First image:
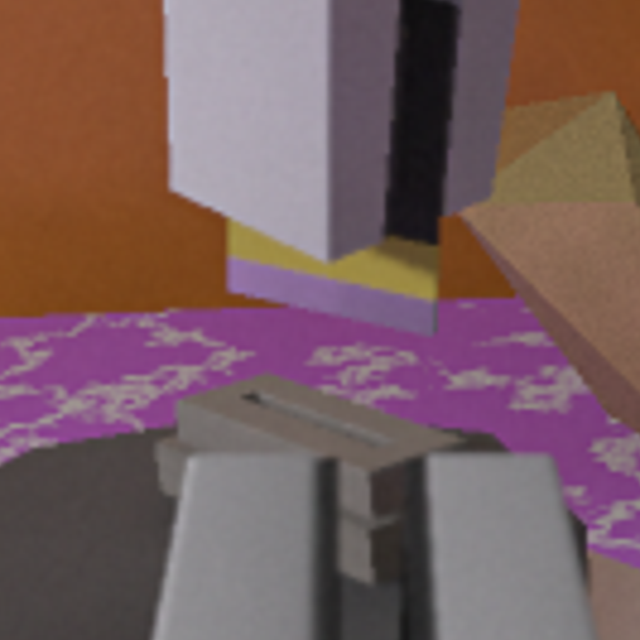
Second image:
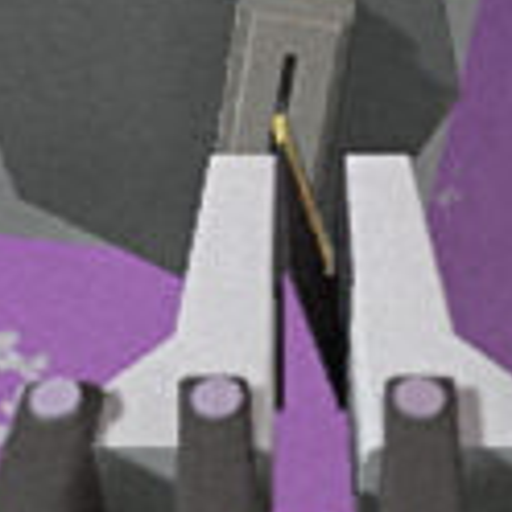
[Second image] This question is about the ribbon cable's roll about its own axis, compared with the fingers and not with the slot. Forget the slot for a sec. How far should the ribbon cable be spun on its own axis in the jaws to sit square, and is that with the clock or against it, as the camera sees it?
16 degrees with the clock

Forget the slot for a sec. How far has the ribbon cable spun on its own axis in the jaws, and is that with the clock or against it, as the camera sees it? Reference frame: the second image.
16 degrees against the clock

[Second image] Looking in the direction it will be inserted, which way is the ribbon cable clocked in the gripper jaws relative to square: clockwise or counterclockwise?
Counterclockwise

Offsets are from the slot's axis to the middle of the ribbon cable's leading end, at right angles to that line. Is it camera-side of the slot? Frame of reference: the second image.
No.

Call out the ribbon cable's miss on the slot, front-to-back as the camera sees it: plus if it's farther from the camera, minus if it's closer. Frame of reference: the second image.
+1.2 mm

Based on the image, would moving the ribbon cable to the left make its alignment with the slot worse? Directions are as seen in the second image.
No

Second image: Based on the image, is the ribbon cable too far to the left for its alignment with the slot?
No

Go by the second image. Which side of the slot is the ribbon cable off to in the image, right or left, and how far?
Right, 2.9 mm

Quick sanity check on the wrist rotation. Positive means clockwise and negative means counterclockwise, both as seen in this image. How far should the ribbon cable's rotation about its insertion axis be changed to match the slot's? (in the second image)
26°

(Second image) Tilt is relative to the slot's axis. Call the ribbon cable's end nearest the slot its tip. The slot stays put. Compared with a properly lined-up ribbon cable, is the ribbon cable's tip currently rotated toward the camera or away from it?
The tip is rotated 9° toward the camera.
